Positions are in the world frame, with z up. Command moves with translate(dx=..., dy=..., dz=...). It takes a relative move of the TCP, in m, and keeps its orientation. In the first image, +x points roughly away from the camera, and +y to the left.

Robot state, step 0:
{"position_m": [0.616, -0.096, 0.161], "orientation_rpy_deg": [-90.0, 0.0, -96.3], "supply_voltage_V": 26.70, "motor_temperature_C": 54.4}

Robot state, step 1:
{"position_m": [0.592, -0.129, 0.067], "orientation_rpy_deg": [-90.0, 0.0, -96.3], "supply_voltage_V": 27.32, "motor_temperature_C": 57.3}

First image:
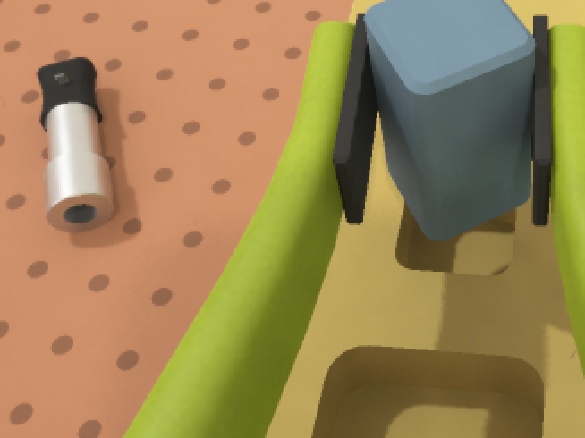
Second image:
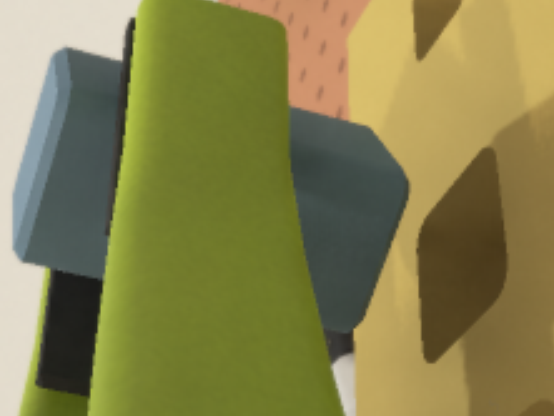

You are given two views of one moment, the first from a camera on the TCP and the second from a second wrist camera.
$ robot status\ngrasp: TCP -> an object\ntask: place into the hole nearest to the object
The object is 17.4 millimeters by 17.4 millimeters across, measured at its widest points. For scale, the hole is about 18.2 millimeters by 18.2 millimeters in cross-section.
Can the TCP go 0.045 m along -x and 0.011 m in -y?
translate(dx=-0.045, dy=-0.011, dz=0.000)

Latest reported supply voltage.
27.32 V

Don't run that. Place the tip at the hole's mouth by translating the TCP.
translate(dx=0.000, dy=0.001, dz=-0.011)

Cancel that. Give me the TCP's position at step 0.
[0.616, -0.096, 0.161]
